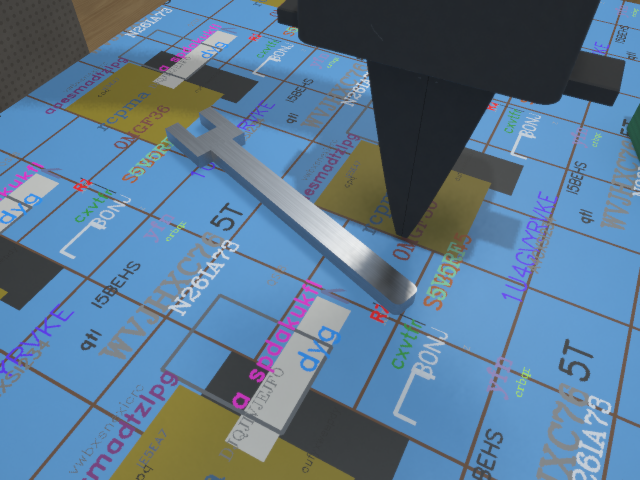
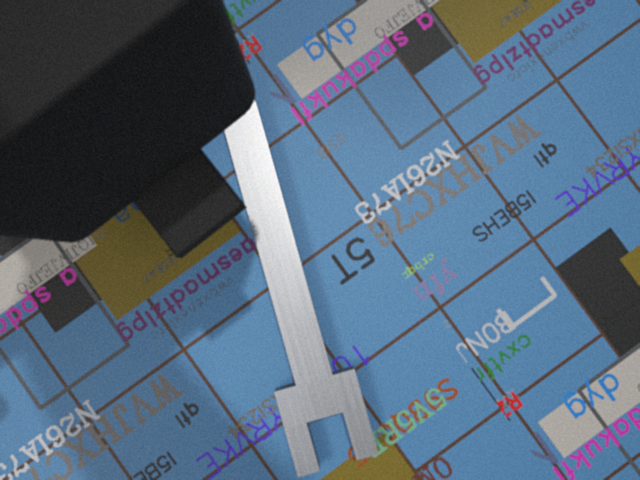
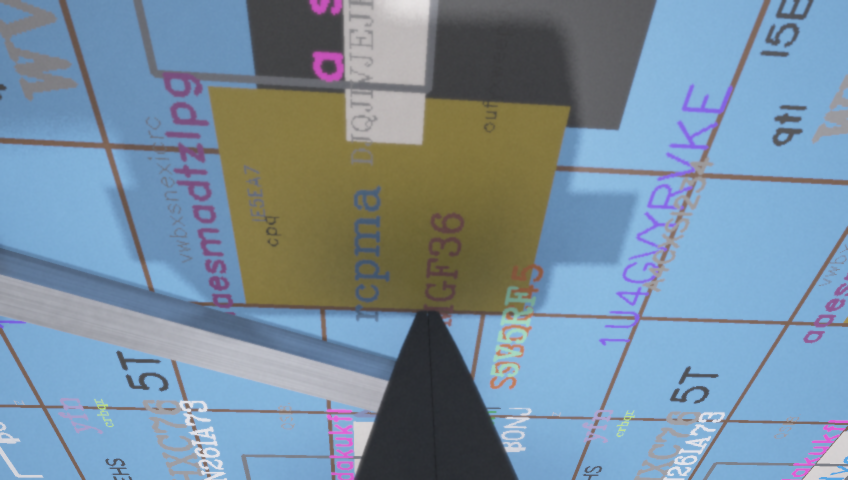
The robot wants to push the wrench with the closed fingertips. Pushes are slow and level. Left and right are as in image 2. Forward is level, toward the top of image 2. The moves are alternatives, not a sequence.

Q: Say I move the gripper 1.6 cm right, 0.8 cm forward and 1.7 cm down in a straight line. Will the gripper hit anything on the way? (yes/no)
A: yes

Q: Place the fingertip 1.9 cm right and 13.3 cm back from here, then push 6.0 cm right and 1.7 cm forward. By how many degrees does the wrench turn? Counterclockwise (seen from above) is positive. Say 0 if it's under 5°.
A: 18

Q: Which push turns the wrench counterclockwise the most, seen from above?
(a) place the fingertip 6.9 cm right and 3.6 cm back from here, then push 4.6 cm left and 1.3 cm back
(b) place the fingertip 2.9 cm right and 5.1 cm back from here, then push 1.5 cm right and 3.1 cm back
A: (a)

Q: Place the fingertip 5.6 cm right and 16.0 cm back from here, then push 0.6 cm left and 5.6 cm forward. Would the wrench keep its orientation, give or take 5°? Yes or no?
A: Yes

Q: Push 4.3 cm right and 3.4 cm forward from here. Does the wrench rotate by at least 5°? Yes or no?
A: Yes
